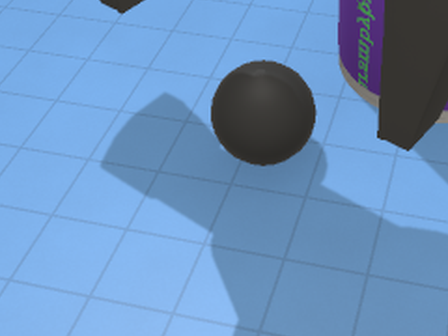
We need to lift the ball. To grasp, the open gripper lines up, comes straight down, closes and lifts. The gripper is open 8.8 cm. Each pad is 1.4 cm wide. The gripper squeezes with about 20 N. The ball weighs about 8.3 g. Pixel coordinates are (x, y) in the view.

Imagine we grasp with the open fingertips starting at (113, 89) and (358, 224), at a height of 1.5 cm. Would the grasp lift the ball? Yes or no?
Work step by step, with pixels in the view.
Way in: clear.
The fingers overlap it by 1.0 cm from their tips.
They only catch its edge, so the first finger pushes it aside.
Answer: No
